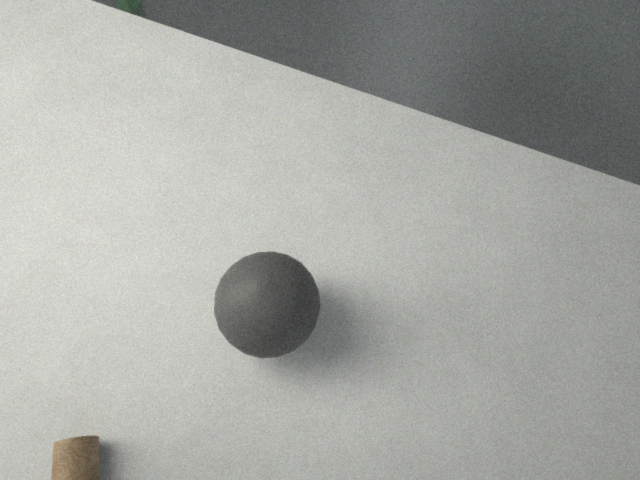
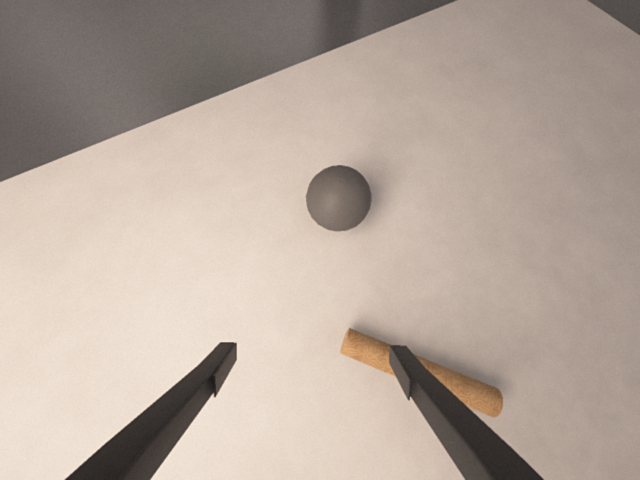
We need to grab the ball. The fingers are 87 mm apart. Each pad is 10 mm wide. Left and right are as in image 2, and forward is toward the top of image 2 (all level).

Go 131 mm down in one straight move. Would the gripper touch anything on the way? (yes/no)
yes
